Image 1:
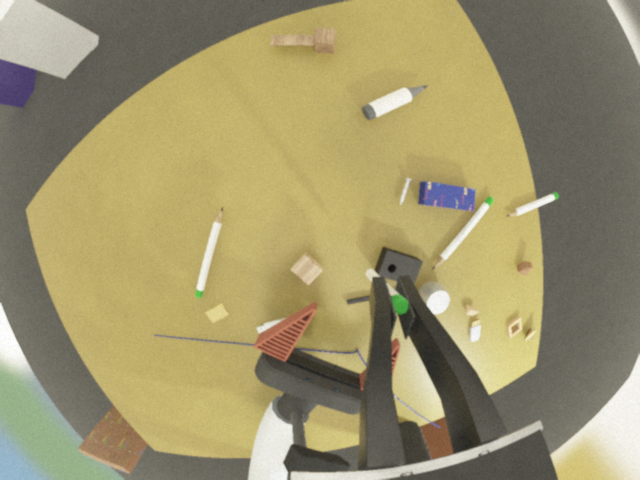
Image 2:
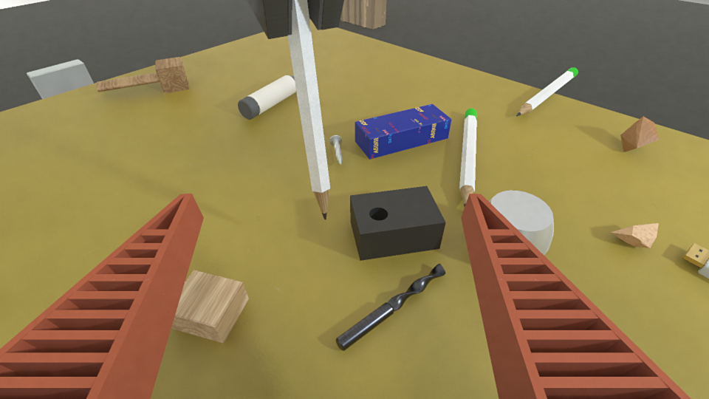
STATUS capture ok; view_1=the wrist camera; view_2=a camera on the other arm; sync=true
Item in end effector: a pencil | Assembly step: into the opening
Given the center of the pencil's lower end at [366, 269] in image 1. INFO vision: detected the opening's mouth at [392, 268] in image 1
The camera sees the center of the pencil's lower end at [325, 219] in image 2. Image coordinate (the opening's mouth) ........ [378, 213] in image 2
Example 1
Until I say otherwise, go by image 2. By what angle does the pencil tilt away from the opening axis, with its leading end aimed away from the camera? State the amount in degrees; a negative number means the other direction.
-6.2
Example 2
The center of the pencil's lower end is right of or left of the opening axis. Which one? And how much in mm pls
29 mm left
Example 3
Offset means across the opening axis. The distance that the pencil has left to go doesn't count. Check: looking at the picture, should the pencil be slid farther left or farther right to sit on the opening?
Farther right
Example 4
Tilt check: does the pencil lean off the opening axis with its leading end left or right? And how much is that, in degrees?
3.3 degrees right
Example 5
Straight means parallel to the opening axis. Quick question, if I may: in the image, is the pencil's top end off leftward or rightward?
It is off 3.3° leftward.
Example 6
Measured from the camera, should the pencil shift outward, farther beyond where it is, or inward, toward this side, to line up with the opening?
Outward
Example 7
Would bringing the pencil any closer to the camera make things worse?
Yes
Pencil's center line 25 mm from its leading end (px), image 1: [371, 274]
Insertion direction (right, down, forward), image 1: [0.01, -0.18, 0.98]
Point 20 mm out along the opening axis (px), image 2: [380, 186]
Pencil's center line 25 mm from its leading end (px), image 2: [319, 178]
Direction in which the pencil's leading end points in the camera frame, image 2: [0.06, 0.81, 0.59]
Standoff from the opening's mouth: 9 mm
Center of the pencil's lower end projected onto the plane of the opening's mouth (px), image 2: [326, 231]
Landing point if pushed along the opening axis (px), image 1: [365, 267]
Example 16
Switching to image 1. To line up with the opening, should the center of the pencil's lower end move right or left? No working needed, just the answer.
Right
